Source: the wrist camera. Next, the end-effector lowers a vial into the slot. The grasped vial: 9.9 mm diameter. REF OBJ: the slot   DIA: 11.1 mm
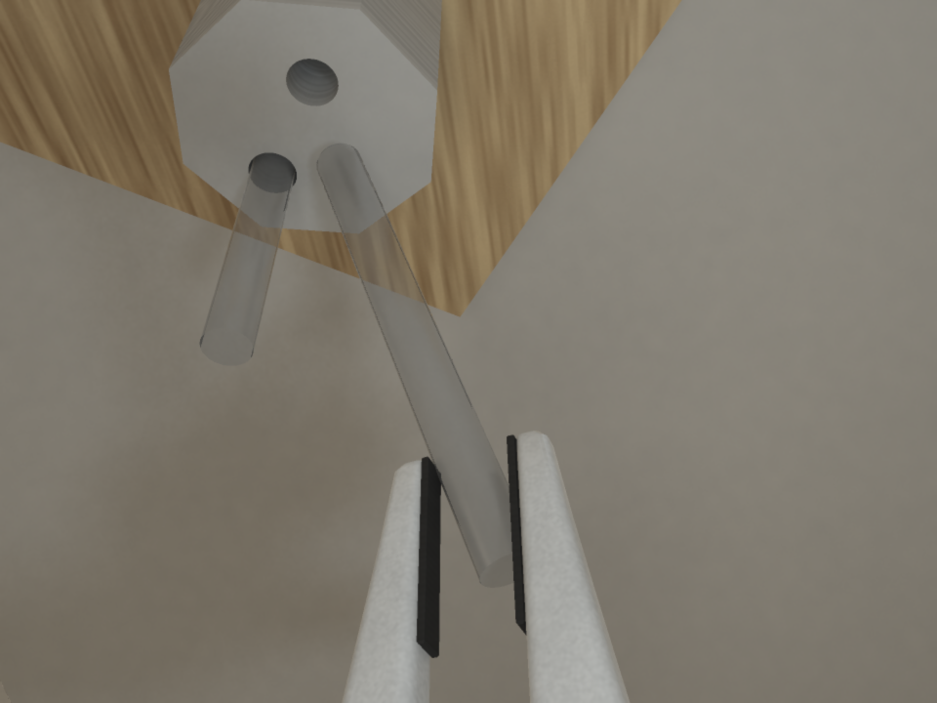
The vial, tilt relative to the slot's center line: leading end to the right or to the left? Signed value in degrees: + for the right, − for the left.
-20

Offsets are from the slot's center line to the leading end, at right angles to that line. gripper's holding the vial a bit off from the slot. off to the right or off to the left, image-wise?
to the right

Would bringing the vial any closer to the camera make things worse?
No

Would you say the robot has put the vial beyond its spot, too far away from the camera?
Yes
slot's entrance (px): (312,82)
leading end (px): (337,160)
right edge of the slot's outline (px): (337,89)
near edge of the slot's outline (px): (316,59)
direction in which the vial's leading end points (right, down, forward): [-0.34, -0.72, 0.61]
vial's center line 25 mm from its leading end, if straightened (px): (324,231)
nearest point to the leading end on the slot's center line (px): (307,102)
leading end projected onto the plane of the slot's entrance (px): (341,140)
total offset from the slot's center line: 14.9 mm
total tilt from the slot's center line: 20°
